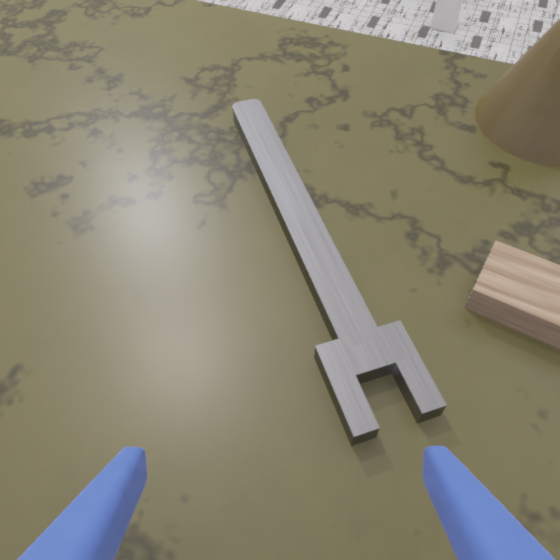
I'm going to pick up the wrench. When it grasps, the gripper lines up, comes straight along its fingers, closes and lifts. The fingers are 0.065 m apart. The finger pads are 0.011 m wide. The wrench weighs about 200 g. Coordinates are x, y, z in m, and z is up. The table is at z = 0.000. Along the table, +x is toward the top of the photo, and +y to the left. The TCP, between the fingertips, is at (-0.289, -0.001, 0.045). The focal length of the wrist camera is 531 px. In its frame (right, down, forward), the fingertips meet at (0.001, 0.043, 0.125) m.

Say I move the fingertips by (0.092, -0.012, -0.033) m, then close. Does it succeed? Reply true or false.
false

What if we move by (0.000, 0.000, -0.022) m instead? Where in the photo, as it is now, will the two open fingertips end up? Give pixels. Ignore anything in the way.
(164, 490) and (405, 489)
